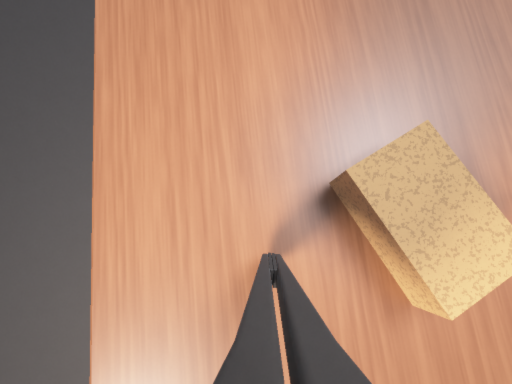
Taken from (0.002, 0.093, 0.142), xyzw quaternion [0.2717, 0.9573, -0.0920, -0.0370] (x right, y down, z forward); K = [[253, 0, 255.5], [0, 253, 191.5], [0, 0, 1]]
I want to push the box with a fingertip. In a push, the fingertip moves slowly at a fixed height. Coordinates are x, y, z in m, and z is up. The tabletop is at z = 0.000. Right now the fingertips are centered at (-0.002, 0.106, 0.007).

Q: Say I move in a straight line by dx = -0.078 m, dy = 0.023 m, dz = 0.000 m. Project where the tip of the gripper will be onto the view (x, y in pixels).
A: (414, 219)

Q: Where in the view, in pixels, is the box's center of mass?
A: (420, 215)

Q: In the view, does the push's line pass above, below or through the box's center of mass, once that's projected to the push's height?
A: Through it

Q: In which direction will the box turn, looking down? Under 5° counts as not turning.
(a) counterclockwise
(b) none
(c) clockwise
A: b

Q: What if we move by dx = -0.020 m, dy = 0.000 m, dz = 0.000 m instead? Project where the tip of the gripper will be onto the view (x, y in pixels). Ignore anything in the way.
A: (303, 239)

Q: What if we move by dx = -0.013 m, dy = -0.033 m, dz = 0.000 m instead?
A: (258, 195)
